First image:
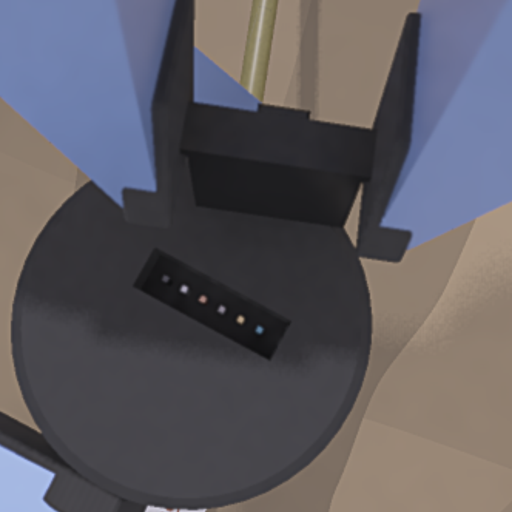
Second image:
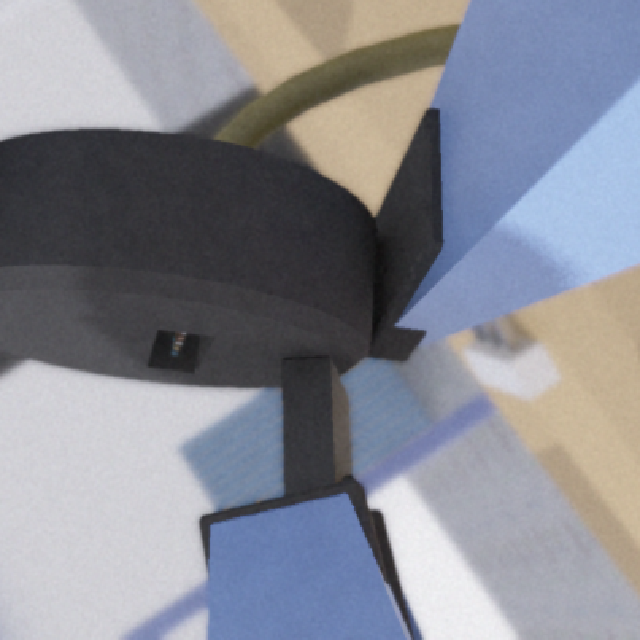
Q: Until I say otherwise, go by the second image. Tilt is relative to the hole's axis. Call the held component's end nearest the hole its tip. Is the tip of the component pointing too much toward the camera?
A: No

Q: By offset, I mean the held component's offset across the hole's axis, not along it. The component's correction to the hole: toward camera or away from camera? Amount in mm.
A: Toward camera, 2.6 mm.

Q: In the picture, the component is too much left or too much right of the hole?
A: Too much right

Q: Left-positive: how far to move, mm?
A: 16.6 mm

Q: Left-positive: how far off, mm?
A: -16.6 mm

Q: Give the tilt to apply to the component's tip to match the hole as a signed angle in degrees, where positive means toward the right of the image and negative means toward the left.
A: +6°

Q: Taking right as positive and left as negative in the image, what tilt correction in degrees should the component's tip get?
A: 6°

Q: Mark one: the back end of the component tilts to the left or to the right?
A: right
